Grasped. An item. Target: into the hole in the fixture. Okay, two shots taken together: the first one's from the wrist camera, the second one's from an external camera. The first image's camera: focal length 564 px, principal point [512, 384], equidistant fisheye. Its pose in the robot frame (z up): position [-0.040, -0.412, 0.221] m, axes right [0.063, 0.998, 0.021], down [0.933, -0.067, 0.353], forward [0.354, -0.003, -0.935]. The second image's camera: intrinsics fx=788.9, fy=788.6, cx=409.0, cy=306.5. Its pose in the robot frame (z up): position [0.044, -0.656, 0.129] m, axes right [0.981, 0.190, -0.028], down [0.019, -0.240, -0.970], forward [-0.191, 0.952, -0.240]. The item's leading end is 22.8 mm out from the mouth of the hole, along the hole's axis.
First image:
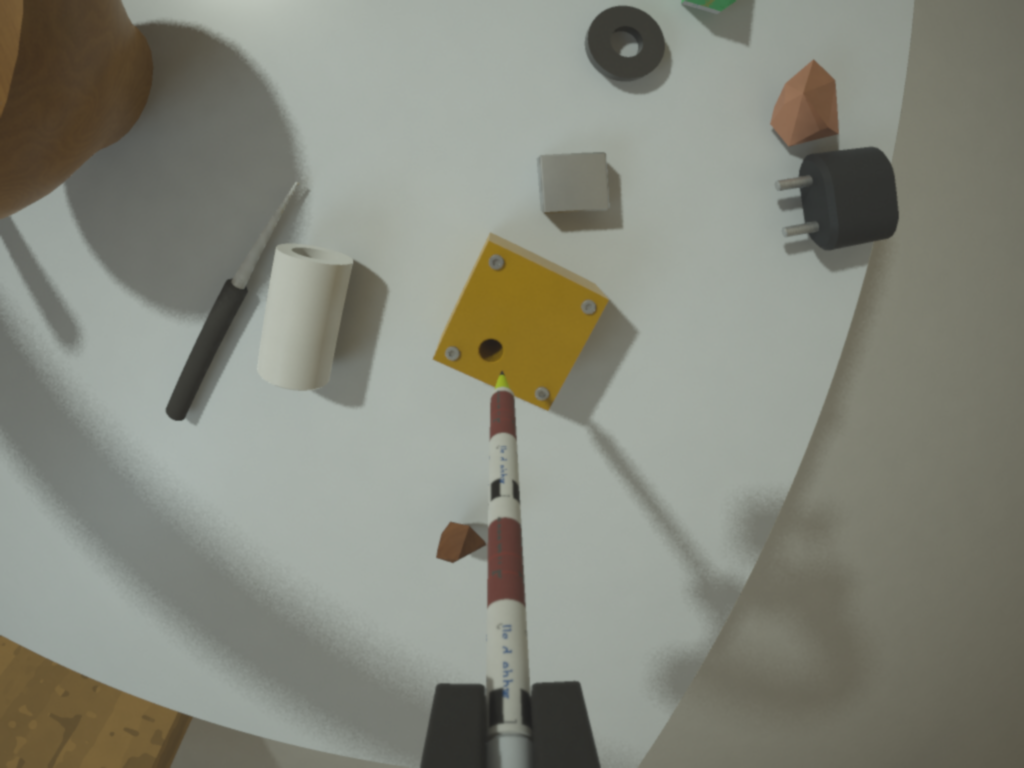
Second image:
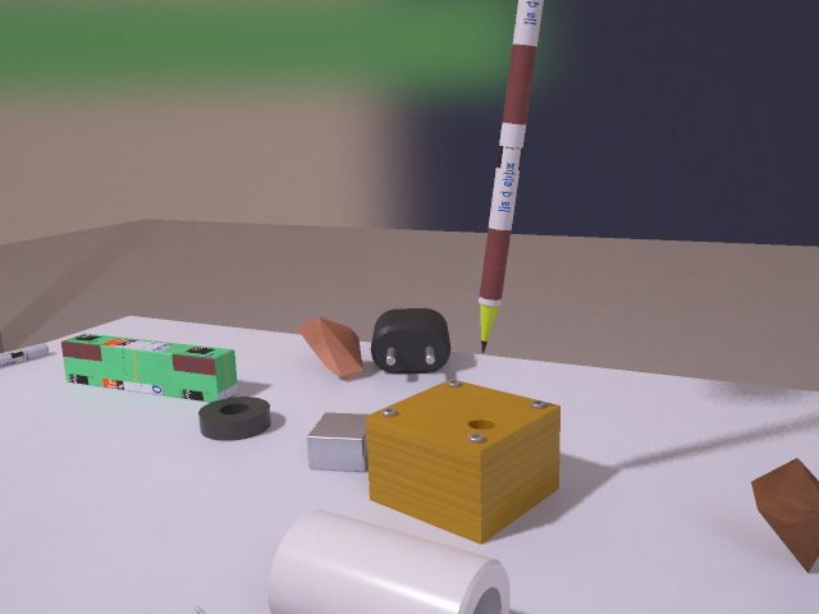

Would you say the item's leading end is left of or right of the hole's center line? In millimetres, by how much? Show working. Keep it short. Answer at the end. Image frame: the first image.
Leading end at [502, 371], hole at [491, 350]
Gap along the axis ≈ 22.8 mm
Pushed straight in, it lands at [501, 350]
Its miss has a component of 10.6 px right
Scale that way ≈ 2.83 px/mm
Offset = 10.6 / 2.83 = 3.7 mm
So: Right, 3.7 mm
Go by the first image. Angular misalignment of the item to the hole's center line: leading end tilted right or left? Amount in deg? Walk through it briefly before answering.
Leading end at [502, 371]
50 mm back along its center line: [503, 467]
If it were straight, that would be at [502, 443]
The difference has a component of 1.3 px right
At about 4.25 px/mm, that's 1.3 / 4.25 = 0.3 mm
Its rear end leans asin(0.3 / 50) = 0° that way
So: 0°
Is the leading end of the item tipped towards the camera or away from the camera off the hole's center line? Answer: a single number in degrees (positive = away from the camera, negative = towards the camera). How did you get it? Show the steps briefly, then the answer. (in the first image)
If it were straight, the item would be seen about 19° from end-on
It's seen about 27° from end-on
Its rear end leans 27 - 19 = 8° away from the camera, so its leading end points towards the camera
So: -8
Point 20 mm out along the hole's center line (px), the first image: [490, 369]
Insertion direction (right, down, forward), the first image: [-0.02, -0.35, 0.94]
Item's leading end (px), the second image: [482, 352]
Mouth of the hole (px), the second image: [482, 423]
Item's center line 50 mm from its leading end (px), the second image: [504, 196]
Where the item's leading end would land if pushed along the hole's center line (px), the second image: [483, 419]
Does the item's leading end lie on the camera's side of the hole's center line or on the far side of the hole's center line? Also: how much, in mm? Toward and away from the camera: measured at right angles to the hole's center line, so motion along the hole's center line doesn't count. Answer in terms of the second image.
Far side, 3.7 mm
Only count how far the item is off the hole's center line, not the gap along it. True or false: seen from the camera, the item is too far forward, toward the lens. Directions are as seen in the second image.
False
